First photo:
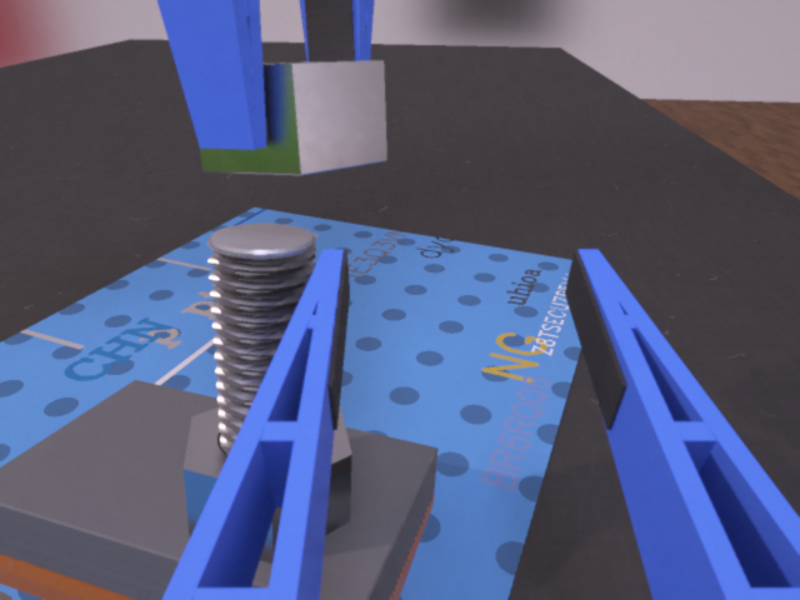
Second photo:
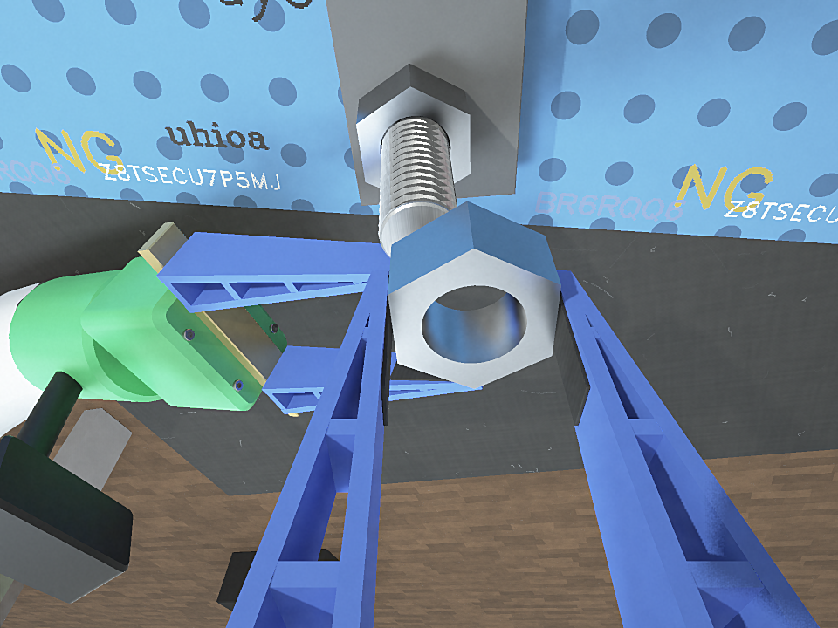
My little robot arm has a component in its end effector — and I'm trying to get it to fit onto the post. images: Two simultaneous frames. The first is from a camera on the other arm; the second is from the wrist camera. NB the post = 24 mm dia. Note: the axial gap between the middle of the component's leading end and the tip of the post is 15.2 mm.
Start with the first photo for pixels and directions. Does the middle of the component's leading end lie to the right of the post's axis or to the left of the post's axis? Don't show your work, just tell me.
right

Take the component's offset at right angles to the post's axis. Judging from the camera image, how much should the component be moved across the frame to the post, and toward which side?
7.3 mm toward the left

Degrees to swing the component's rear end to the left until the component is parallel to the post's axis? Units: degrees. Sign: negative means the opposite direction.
-4

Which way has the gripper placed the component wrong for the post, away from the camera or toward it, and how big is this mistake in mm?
Away from the camera, 9.8 mm.

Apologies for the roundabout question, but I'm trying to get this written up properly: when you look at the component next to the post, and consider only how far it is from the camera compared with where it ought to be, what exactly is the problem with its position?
It's too far from the camera
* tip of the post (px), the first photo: [262, 235]
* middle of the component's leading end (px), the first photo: [294, 159]
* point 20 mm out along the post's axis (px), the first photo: [260, 142]
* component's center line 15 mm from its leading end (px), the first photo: [288, 89]
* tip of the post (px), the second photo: [420, 238]
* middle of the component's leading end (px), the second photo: [468, 275]
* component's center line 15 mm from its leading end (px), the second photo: [472, 311]
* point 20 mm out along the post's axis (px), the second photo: [422, 285]
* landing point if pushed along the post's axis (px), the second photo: [462, 240]
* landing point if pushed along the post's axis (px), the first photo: [295, 224]
